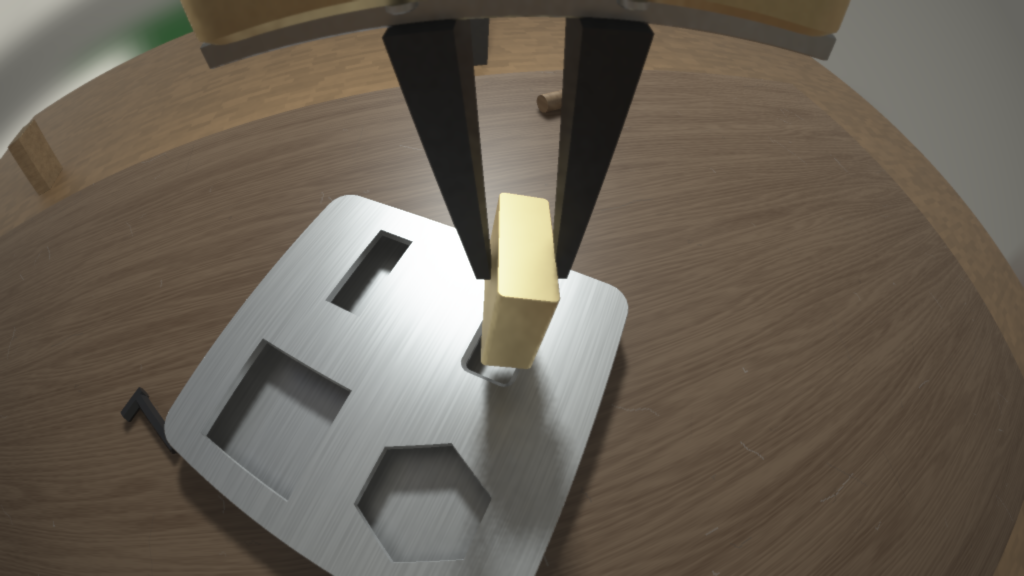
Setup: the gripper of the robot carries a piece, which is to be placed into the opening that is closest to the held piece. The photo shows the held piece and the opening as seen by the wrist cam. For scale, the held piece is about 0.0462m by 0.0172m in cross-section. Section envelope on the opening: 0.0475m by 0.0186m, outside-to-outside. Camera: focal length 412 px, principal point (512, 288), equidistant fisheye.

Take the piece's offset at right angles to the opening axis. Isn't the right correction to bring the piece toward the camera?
No
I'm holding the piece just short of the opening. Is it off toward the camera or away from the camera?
It's off toward the camera.
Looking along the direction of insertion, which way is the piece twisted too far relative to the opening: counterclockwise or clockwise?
counterclockwise
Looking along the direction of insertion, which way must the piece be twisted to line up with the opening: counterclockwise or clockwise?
clockwise
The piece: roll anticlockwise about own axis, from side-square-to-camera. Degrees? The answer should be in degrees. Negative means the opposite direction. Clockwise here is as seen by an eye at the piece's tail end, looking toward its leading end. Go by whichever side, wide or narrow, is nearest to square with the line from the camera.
+13
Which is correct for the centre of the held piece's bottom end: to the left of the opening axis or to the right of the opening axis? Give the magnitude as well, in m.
Left, 0.0018 m
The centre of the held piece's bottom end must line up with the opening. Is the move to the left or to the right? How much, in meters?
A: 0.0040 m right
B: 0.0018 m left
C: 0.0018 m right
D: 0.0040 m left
C
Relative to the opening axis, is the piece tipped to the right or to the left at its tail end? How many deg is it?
Right, 6°
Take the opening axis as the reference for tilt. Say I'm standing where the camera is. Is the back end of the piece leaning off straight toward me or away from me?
Away
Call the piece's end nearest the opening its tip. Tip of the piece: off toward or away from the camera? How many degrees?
Toward, 7°
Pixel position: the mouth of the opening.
(509, 326)
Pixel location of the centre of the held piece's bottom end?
(506, 312)
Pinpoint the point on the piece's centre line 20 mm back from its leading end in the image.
(516, 275)
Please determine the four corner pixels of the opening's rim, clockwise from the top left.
(510, 276), (550, 290), (507, 384), (463, 365)
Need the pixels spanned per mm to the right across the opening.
2.4
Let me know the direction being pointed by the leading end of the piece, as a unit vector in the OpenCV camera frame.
[-0.18, 0.65, 0.74]
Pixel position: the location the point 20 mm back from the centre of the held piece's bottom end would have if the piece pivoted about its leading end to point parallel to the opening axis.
(509, 280)
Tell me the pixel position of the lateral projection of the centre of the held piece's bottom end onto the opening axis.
(512, 300)
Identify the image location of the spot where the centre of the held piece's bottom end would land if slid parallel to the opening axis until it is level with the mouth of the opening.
(503, 337)
